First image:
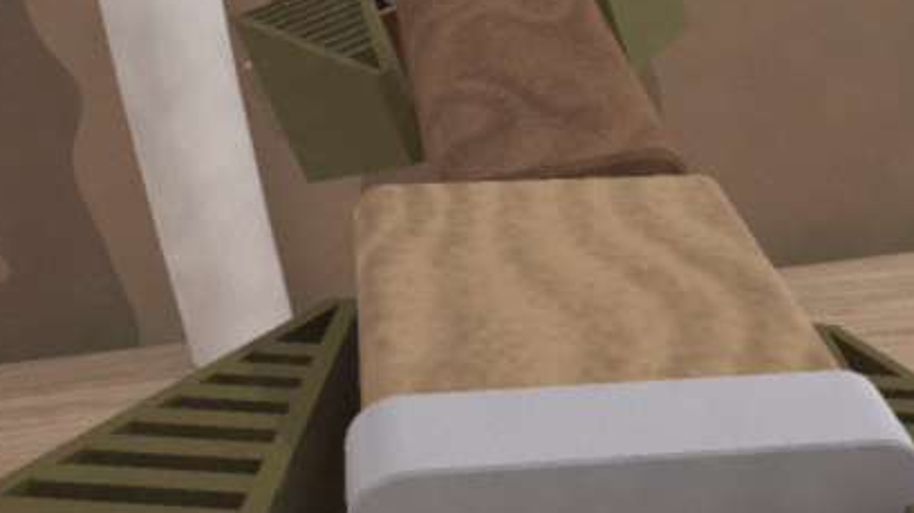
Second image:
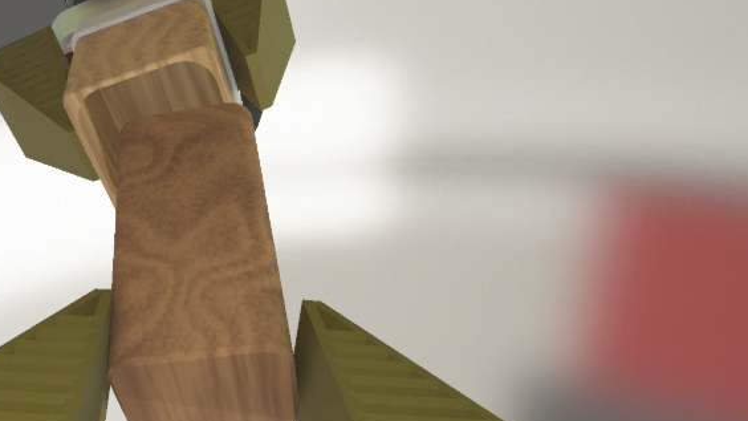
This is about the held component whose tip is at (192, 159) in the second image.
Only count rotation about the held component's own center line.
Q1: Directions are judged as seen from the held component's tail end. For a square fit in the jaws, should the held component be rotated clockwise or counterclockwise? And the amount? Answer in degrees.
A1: 12.2° clockwise
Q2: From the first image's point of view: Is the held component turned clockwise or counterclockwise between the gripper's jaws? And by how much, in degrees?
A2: 12.2° clockwise
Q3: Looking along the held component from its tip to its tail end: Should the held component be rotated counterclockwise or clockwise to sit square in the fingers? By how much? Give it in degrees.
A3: 12.2° counterclockwise
